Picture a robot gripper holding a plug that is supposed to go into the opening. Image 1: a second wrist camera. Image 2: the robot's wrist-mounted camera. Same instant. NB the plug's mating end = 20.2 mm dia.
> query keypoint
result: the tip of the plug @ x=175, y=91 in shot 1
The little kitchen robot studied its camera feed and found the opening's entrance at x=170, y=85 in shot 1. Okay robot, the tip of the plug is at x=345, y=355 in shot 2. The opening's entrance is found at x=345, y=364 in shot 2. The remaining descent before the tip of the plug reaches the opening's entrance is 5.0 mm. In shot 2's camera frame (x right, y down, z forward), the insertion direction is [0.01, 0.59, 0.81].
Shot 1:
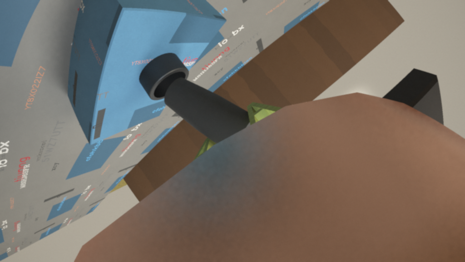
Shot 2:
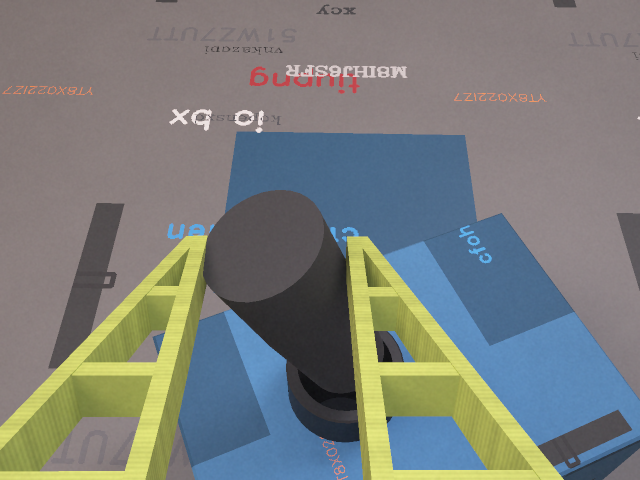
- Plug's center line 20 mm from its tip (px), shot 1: x=205, y=110
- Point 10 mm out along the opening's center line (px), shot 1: x=180, y=99
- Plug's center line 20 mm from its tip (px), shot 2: x=311, y=309
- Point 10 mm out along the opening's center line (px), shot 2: x=346, y=343
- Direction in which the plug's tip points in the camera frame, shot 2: [0.34, 0.55, 0.76]
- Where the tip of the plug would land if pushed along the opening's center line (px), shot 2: x=344, y=365
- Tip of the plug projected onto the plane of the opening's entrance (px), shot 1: x=170, y=84
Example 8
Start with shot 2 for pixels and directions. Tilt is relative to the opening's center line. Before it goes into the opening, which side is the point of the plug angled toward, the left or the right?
It's angled toward the right.
